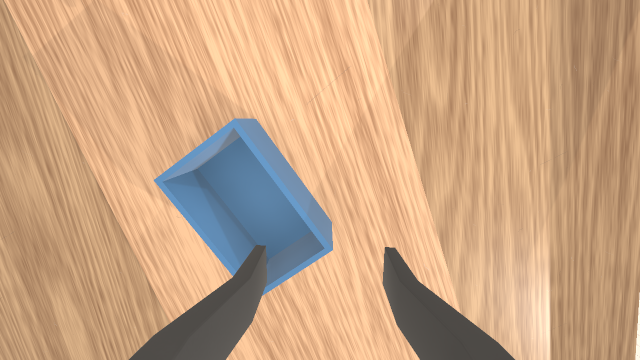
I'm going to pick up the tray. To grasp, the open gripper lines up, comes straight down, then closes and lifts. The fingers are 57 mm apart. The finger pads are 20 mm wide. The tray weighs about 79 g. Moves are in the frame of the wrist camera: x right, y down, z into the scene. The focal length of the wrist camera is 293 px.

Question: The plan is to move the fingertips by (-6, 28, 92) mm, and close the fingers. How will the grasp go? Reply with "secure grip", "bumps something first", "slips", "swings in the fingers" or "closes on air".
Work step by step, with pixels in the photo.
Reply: Open fingertips: (280, 266) and (351, 267)
Their height above the table: 19 mm
Way in: a finger hits the tray at (271, 282).
Answer: bumps something first
